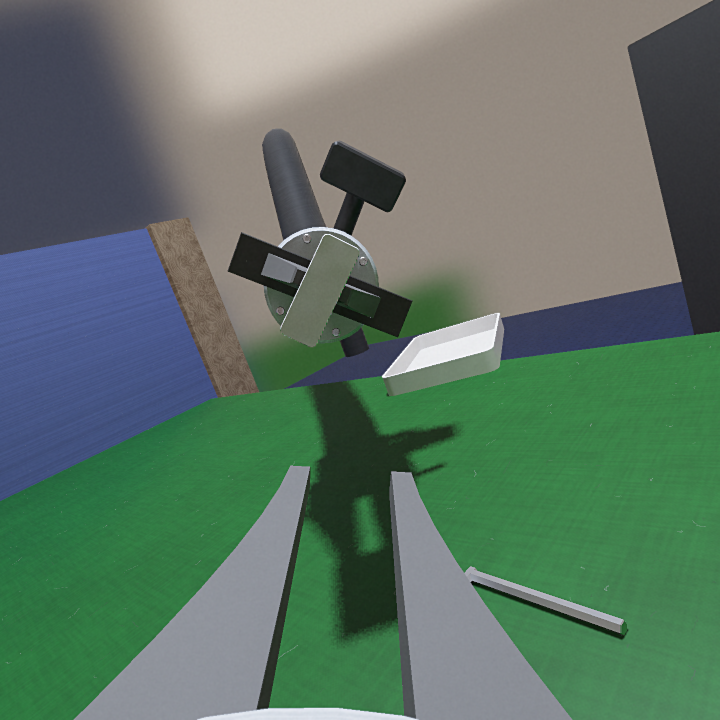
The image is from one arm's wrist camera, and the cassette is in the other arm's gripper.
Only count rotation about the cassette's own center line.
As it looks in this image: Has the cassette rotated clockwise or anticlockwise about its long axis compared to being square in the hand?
clockwise
